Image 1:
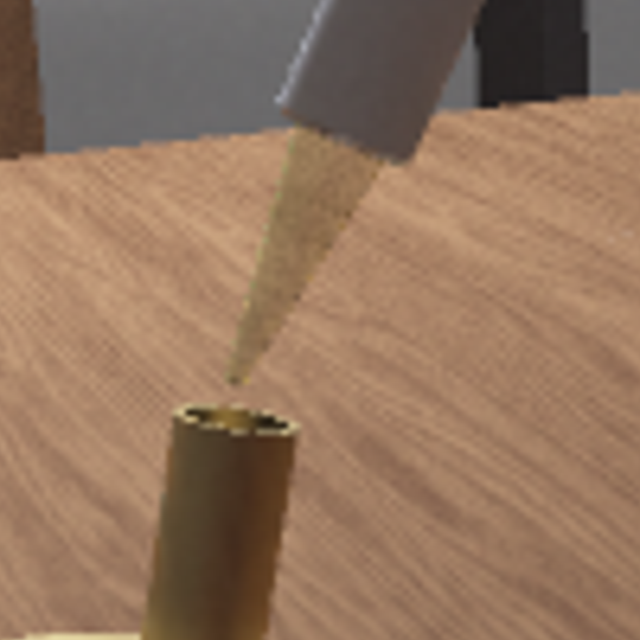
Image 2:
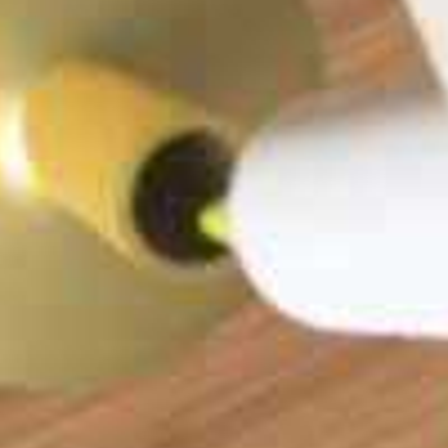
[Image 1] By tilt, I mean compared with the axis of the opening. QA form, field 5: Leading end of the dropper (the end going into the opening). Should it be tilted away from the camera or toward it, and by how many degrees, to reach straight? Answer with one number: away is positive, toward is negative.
2°
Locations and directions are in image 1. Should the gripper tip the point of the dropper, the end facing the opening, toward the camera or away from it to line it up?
Away from it
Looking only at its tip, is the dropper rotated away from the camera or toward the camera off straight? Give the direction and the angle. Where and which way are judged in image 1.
Toward the camera, 2°
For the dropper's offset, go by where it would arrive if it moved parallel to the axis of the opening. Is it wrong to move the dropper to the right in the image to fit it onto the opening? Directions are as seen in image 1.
No
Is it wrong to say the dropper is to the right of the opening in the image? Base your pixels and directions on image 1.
Yes
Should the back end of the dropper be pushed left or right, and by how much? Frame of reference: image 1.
Left, 15°
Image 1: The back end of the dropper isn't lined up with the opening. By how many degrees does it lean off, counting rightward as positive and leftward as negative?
+15°
